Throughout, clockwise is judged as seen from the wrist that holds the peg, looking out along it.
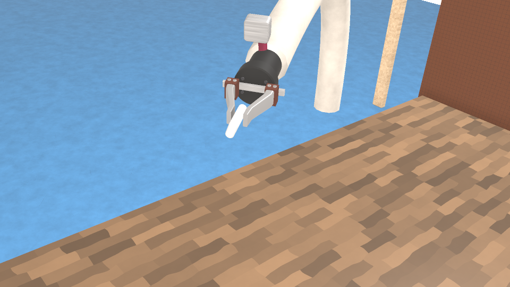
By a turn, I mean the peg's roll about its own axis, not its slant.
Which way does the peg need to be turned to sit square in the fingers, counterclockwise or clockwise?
Clockwise

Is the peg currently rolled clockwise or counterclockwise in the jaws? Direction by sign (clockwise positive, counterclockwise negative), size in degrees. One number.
-18.1
